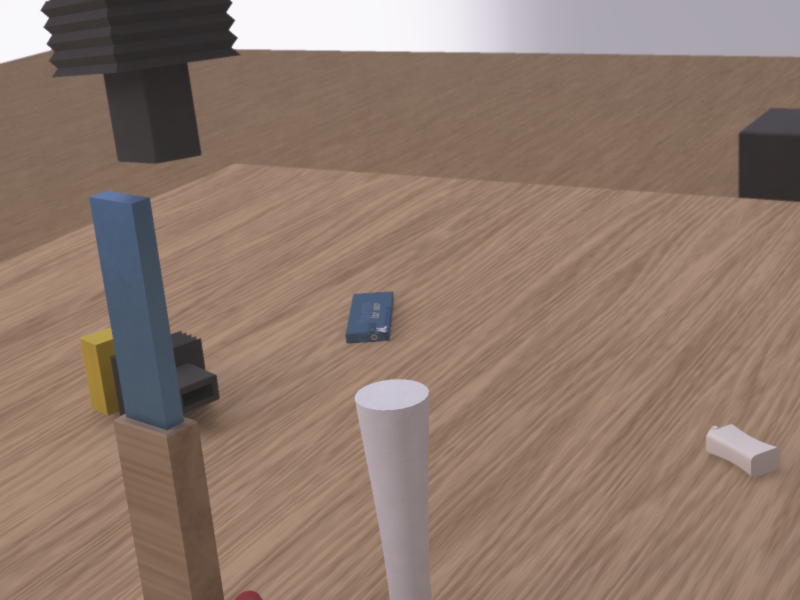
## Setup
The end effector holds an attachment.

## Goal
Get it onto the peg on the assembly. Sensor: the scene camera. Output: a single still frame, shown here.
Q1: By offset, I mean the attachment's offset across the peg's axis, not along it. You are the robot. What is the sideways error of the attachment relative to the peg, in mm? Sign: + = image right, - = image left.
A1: +10.8 mm

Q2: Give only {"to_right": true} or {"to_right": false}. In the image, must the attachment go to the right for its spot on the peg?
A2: {"to_right": false}

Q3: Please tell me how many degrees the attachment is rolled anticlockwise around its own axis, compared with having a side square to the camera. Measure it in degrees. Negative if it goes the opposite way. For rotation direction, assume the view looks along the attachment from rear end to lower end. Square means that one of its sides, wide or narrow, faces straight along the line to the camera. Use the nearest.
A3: 25

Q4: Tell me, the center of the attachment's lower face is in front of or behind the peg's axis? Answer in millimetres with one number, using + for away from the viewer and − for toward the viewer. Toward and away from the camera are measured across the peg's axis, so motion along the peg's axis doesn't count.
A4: 7.3

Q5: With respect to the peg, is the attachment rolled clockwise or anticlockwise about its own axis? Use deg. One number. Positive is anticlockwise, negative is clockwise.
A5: -15

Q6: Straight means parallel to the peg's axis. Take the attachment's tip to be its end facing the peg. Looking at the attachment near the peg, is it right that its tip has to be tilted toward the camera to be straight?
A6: No

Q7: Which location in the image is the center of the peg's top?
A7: (119, 197)

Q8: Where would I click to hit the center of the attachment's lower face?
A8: (159, 158)

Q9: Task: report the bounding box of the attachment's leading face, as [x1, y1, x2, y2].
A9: [116, 153, 203, 164]

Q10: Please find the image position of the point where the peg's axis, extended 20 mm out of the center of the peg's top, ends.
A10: (105, 114)

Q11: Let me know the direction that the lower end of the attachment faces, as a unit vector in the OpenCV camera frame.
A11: [0.12, 0.97, 0.22]

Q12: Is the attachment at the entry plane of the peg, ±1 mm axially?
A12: no

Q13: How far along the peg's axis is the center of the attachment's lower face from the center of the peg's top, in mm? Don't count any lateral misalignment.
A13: 6.4 mm

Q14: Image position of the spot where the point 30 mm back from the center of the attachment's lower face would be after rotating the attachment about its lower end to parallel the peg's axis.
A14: (140, 34)

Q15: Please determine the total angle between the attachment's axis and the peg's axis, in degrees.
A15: 8 degrees
